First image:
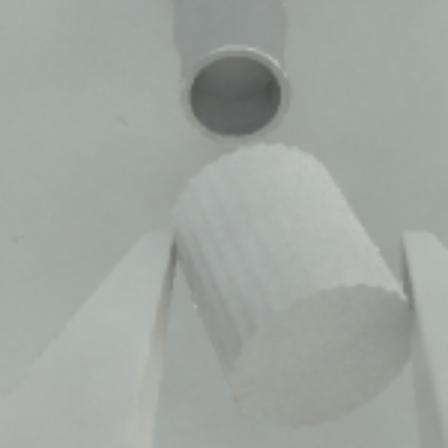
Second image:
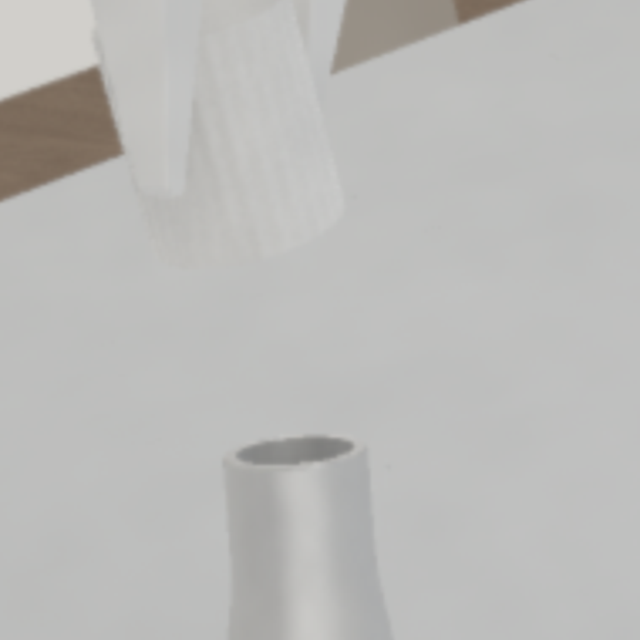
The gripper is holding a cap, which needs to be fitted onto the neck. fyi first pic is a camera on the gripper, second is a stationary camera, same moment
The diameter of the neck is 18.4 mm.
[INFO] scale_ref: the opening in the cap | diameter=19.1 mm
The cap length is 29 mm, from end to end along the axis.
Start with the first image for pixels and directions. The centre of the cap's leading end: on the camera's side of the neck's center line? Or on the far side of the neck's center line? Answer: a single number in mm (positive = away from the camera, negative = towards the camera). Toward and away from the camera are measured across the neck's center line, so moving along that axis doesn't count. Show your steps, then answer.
The first image: leading end at (253, 215), neck at (235, 97)
The second image: leading end at (249, 227), neck at (295, 450)
Let g be the gap along the axis, d the offset away from the first image's camera, and s the offset to the right in the first image
s ≈ 1.1 mm
In the first image it looks 16.9 mm out along the axis: 0.48 g + 0.88 d - 0.01 s = 16.9
In the second image it looks 28.3 mm out along the axis: 0.97 g + 0.09 d - 0.21 s = 28.3
Solving: g = 29.1 mm, d = 3.3 mm
Answer: +3.3

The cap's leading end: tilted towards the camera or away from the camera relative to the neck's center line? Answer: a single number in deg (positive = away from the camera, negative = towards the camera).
-5

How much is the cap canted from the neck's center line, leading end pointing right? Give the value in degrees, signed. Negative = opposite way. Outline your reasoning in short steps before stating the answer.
Leading end at (253, 215)
20 mm back along its center line: (301, 309)
If it were straight, that would be at (262, 307)
The difference has a component of 39.1 px right
At about 7.91 px/mm, that's 39.1 / 7.91 = 4.9 mm
Its back end leans asin(4.9 / 20) = 14° that way, so its leading end points left
Answer: -14
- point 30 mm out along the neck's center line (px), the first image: (243, 200)
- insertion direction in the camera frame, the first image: [-0.09, -0.52, 0.85]
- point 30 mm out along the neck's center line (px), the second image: (277, 217)
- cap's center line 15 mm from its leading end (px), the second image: (219, 117)
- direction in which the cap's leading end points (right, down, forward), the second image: [0.19, 0.91, 0.36]
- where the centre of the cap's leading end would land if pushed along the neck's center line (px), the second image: (266, 452)
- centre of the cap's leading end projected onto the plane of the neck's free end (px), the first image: (243, 115)
